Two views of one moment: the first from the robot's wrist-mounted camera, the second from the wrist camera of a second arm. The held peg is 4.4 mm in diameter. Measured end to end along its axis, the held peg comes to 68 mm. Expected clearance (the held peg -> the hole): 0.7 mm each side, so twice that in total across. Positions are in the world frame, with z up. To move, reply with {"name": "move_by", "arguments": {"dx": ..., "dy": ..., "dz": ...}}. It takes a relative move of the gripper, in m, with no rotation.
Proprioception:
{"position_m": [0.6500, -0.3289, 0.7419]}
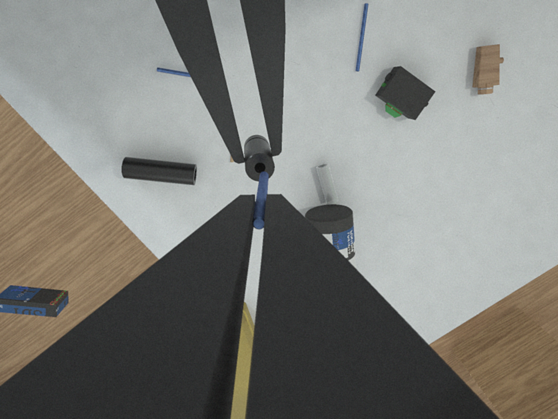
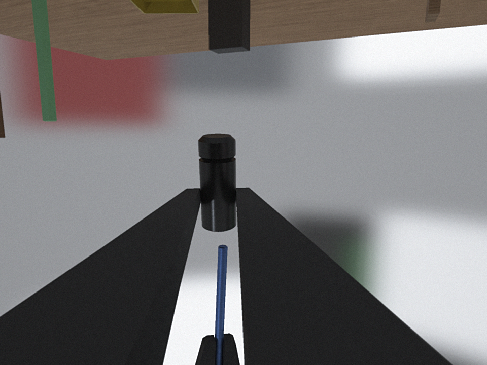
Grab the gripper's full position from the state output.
[0.6500, -0.3289, 0.7419]
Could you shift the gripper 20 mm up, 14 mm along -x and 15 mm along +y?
{"name": "move_by", "arguments": {"dx": -0.0140, "dy": 0.0150, "dz": 0.0200}}
